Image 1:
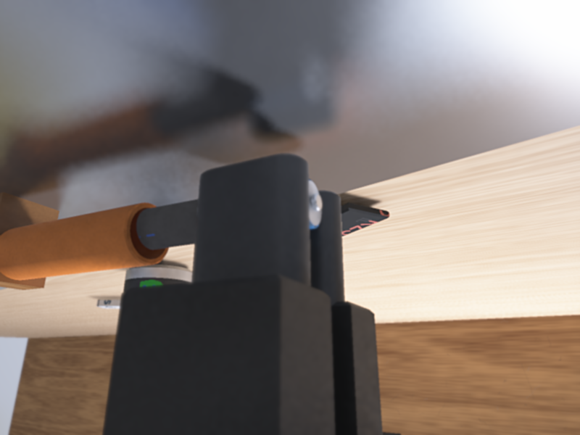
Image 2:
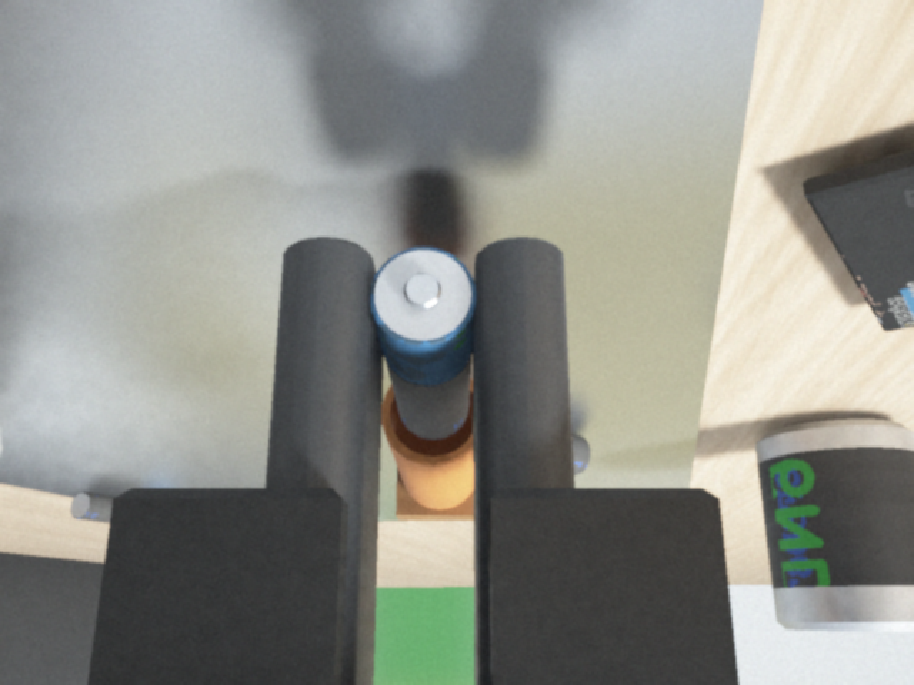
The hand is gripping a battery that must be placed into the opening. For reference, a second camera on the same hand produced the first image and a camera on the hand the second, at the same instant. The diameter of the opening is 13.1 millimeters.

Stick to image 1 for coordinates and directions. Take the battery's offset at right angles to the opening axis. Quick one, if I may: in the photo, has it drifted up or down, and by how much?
Up, 1.0 mm
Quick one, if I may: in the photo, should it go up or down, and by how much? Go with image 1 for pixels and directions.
Down, 1.0 mm
